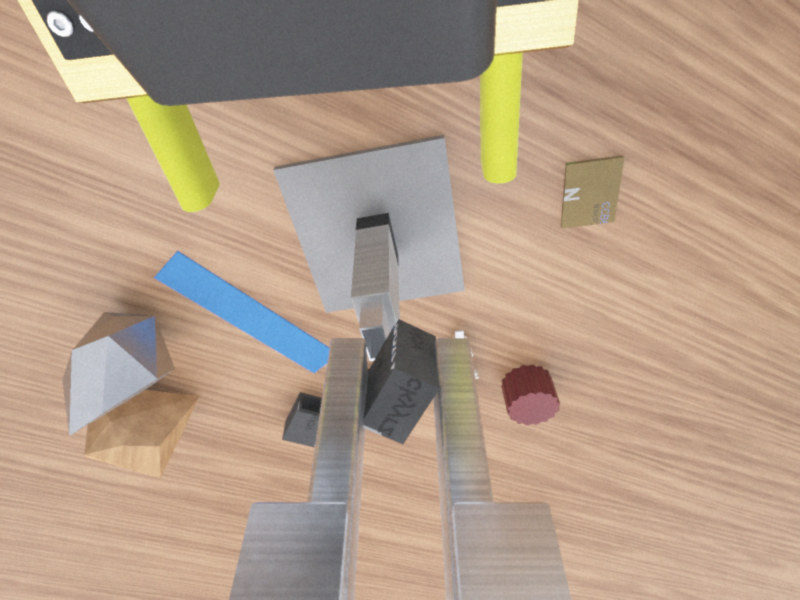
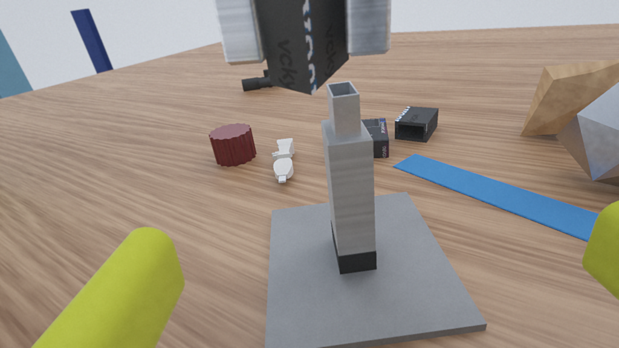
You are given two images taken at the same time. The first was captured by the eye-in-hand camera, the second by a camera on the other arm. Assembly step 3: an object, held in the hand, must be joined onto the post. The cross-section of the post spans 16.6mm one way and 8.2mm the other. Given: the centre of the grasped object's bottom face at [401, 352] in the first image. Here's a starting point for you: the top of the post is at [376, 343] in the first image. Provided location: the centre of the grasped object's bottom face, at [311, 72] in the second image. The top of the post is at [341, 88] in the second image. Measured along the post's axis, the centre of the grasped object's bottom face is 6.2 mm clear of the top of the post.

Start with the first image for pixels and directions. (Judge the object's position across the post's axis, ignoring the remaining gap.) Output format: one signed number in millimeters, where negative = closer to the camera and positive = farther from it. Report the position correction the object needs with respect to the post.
1.5
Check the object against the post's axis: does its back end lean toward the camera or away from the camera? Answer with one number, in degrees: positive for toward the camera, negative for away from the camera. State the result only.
15
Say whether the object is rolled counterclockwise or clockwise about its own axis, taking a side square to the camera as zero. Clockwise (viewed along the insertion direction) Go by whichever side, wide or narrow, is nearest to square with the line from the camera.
clockwise
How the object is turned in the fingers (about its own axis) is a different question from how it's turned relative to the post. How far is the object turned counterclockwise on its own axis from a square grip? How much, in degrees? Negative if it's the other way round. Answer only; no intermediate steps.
-27
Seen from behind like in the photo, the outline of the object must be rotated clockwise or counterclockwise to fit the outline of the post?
counterclockwise
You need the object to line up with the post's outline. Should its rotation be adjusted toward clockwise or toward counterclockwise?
It should be adjusted toward counterclockwise.
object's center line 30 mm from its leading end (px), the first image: [399, 405]
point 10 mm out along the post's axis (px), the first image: [375, 364]
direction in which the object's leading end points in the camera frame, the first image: [0.03, -0.42, 0.91]
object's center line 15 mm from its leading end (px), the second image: [306, 22]
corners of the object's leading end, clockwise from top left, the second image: [271, 85], [310, 52], [348, 60], [311, 96]
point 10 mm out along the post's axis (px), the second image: [339, 56]
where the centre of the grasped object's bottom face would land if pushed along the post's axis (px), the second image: [313, 92]
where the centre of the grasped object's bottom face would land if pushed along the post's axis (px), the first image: [401, 340]
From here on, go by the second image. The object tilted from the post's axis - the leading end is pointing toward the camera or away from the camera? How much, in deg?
away, 16°
